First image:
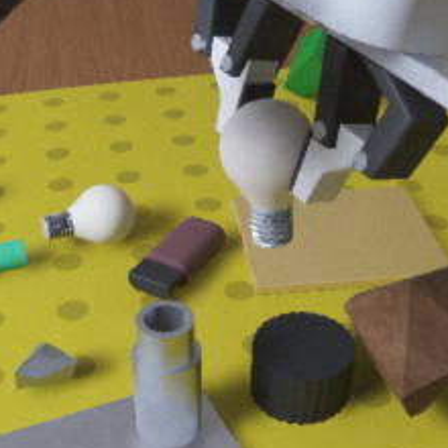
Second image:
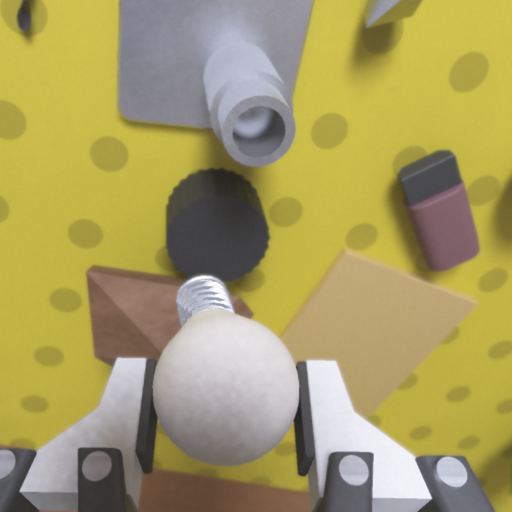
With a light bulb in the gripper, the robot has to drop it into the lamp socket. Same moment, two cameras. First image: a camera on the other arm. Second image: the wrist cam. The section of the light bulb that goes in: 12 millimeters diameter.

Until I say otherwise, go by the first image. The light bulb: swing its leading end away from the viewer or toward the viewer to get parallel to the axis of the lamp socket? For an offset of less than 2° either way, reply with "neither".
away
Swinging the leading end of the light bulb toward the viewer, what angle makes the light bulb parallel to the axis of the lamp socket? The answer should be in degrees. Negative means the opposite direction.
-5
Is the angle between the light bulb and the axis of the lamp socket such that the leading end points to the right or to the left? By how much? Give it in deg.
right, 4°
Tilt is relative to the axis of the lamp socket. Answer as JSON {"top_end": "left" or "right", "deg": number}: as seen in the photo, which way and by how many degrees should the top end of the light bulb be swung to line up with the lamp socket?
{"top_end": "right", "deg": 4}
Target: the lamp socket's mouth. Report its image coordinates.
(165, 318)
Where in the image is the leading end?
(272, 238)
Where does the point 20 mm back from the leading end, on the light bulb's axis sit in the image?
(270, 174)
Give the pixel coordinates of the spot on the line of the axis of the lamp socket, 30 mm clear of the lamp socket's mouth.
(161, 235)
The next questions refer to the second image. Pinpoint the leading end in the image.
(201, 295)
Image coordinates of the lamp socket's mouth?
(259, 132)
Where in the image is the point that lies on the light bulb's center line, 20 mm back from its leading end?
(218, 358)
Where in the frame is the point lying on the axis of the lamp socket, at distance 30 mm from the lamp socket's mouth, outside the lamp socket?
(281, 189)
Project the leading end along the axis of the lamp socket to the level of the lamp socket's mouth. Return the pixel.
(196, 230)
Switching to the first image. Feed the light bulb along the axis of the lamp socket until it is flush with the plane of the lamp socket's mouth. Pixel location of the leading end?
(268, 316)
